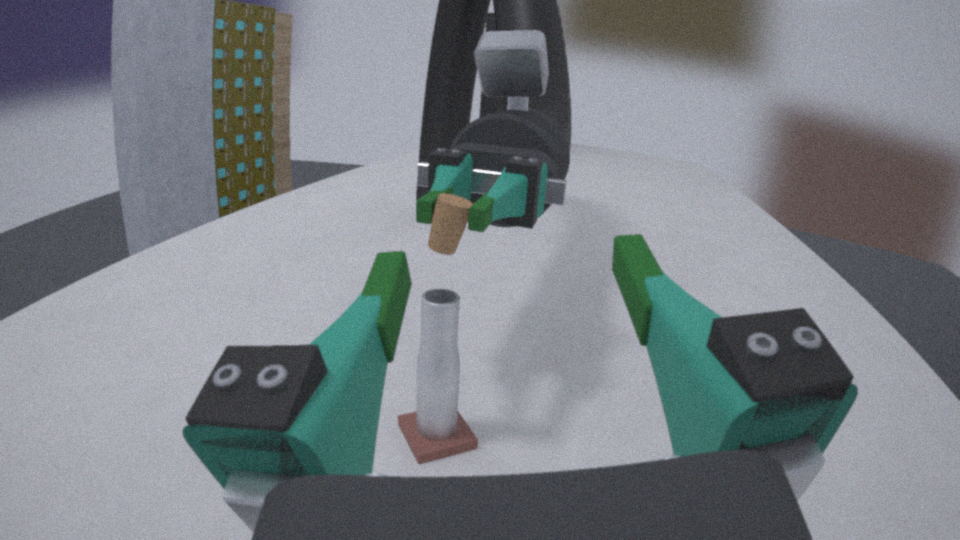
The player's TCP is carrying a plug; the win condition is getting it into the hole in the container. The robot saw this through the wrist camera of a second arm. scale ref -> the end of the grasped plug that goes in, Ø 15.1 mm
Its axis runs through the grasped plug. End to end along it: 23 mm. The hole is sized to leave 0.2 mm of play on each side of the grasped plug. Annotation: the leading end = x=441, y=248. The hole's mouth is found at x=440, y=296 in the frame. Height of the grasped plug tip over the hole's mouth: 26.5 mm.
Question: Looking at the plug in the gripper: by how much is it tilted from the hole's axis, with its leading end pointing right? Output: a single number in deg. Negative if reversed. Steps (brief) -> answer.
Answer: Leading end at x=441, y=248
20 mm back along its center line: x=453, y=207
If it were straight, that would be at x=443, y=205
The difference has a component of 10.4 px right
At about 2.28 px/mm, that's 10.4 / 2.28 = 4.6 mm
Its back end leans asin(4.6 / 20) = 13° that way, so its leading end points left
Answer: -13
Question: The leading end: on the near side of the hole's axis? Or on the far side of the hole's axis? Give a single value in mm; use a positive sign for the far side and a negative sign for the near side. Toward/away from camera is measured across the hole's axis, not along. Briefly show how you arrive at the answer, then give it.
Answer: Leading end at x=441, y=248, hole at x=440, y=296
Gap along the axis ≈ 26.5 mm
Pushed straight in, it lands at x=439, y=300
Its miss has a component of 4.4 px to the near side
Scale that way ≈ 0.92 px/mm
Offset = 4.4 / 0.92 = 4.8 mm
Answer: -4.8
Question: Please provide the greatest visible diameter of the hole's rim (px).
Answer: 32 px
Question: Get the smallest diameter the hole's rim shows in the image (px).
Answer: 14 px
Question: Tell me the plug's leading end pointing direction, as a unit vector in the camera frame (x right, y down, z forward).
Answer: [-0.30, 0.87, 0.40]
